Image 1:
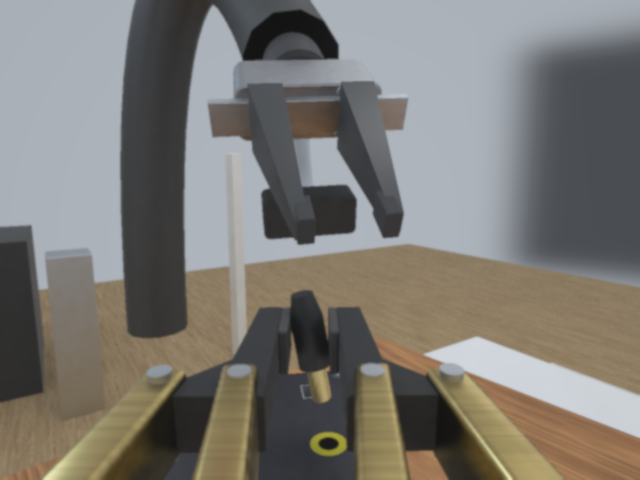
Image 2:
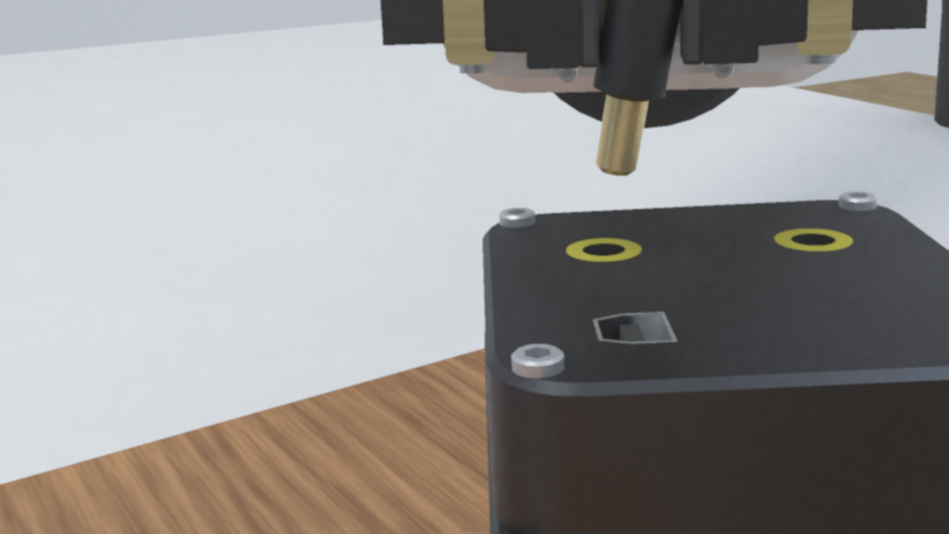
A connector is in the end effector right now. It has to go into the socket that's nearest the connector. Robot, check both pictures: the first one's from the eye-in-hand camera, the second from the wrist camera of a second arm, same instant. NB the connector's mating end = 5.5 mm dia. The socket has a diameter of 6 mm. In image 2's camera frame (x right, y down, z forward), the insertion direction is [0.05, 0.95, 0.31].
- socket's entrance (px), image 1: [328, 443]
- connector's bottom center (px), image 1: [322, 399]
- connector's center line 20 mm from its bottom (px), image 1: [309, 334]
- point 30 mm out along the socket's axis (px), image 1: [328, 343]
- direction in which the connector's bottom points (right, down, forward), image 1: [0.18, 0.97, 0.16]
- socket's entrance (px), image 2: [603, 249]
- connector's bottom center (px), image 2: [614, 172]
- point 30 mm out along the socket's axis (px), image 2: [600, 31]
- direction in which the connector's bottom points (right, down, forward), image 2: [-0.12, 0.93, 0.33]
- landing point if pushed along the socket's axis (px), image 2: [615, 256]
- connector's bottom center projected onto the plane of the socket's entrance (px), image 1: [322, 437]
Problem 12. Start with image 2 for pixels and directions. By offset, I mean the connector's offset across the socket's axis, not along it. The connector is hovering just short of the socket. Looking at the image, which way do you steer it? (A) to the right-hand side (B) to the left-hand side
B
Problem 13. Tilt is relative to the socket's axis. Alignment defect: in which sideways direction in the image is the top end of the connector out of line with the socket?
Right
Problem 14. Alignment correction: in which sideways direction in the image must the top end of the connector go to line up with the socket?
Left
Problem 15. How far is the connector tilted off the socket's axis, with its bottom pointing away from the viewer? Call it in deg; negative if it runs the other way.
0
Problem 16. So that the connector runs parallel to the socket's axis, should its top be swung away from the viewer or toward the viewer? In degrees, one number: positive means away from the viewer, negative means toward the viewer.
0
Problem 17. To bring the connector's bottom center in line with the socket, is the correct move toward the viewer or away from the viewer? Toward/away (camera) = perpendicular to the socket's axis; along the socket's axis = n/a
away
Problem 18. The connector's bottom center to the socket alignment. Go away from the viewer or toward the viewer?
away
